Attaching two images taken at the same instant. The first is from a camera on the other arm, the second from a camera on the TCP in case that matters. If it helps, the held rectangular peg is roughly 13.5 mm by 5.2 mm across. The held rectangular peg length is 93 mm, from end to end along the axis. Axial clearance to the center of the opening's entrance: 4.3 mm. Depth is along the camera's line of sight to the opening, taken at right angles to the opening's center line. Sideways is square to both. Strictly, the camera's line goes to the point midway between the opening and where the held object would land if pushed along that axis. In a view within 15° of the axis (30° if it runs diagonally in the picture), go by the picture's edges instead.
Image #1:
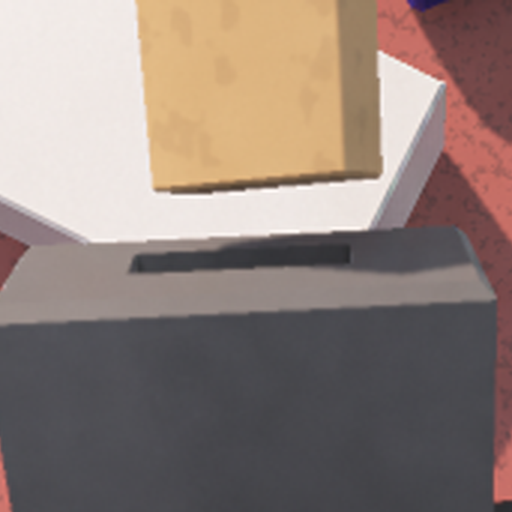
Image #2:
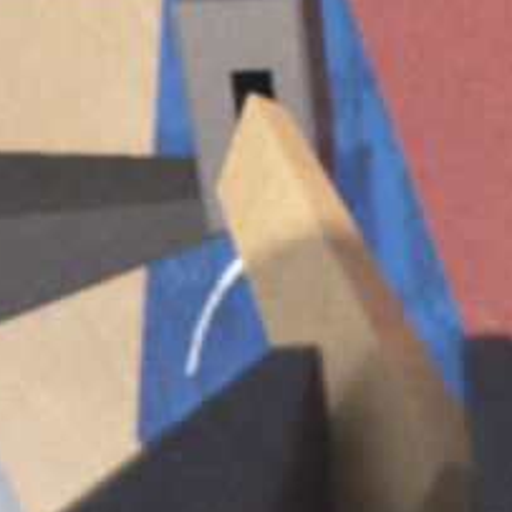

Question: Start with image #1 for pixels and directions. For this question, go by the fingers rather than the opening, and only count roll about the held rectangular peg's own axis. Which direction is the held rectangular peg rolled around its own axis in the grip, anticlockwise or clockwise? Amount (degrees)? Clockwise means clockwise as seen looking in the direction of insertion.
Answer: 28° clockwise

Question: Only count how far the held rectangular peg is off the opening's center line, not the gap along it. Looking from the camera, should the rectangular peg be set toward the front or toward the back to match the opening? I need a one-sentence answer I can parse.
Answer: It should be set toward the back.

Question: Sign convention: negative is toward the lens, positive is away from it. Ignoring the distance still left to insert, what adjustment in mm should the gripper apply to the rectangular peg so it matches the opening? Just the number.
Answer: 0.9

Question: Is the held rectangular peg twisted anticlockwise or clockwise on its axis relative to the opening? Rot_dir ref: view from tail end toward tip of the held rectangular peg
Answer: Clockwise

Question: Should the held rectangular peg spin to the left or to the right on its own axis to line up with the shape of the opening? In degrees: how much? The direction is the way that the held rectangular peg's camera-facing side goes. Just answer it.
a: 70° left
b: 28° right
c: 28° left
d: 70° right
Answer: b

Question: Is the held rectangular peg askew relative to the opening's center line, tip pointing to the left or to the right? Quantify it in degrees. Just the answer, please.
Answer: 0°

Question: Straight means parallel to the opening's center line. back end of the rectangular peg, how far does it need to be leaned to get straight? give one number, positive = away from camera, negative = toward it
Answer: -14°

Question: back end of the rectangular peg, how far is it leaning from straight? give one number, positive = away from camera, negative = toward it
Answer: +14°
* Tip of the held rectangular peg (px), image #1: [266, 186]
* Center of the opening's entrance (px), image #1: [240, 258]
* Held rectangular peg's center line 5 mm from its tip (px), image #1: [260, 94]
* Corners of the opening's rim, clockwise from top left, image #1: [134, 253], [349, 243], [352, 263], [126, 274]
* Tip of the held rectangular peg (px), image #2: [250, 150]
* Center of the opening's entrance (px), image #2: [257, 124]
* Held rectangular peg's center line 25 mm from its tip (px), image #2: [281, 216]
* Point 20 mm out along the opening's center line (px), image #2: [241, 177]
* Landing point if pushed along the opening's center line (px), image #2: [253, 139]
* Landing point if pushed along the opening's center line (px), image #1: [271, 260]
